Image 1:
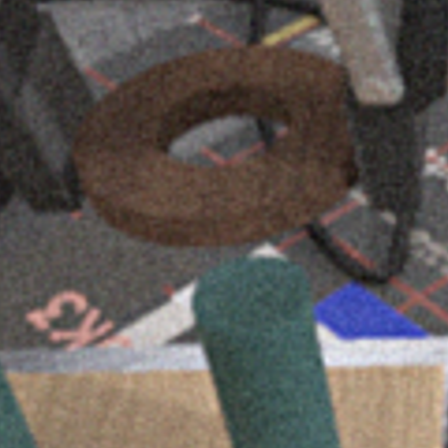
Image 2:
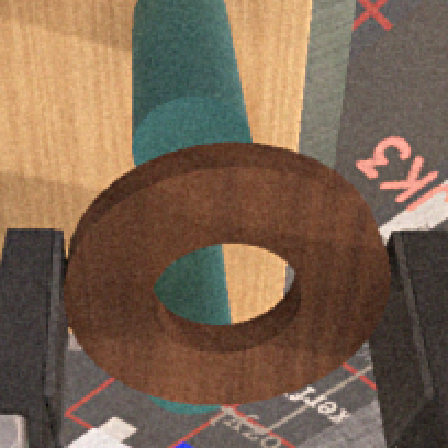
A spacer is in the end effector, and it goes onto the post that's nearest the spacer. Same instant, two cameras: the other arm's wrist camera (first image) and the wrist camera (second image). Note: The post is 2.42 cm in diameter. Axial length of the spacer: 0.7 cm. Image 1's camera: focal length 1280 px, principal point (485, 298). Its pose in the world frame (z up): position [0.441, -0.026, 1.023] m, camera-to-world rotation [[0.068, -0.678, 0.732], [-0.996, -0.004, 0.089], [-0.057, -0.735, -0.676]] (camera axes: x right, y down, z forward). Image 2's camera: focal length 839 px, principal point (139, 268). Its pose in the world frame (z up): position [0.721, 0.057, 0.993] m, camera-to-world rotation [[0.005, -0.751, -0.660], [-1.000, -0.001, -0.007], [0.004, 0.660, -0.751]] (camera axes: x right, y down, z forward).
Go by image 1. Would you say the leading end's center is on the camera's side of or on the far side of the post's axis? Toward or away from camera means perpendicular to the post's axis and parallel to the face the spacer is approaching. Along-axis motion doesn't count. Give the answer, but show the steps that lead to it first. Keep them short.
Image 1: leading end at (230, 155), post at (249, 293)
Image 2: leading end at (222, 273), post at (192, 150)
Let g be the gap along the axis, d the offset away from image 1's camera, and s the offset to the right in image 1
s ≈ 2.7 mm
In image 1 it looks 25.4 mm out along the axis: 0.76 g + 0.65 d = 25.4
In image 2 it looks 21.2 mm out along the axis: 0.55 g - 0.81 d - 0.19 s = 21.2
Solving: g = 35.6 mm, d = -2.6 mm
=> camera's side
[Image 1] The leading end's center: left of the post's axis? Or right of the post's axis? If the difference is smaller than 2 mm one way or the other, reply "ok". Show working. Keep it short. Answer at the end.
Leading end at (230, 155), post at (249, 293)
Gap along the axis ≈ 35.6 mm
Pushed straight on, it lands at (264, 298)
Its miss has a component of 13.5 px right
Scale that way ≈ 5.02 px/mm
Offset = 13.5 / 5.02 = 2.7 mm
=> right
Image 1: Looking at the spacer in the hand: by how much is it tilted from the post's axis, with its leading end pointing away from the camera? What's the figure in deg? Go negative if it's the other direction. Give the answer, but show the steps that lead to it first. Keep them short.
If it were straight, the spacer would be seen about 55° from end-on
It's seen about 55° from end-on
Its back end leans 55 - 55 = 0°
=> 0
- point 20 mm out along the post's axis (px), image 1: (230, 216)
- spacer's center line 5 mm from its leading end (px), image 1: (225, 132)
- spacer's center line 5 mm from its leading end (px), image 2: (224, 293)
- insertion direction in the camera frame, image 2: [0.00, -0.66, 0.75]
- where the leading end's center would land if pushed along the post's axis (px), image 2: (208, 156)
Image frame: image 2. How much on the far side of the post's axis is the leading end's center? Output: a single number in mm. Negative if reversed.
1.9
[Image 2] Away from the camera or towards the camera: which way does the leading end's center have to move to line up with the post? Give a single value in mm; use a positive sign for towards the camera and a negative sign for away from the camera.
1.9
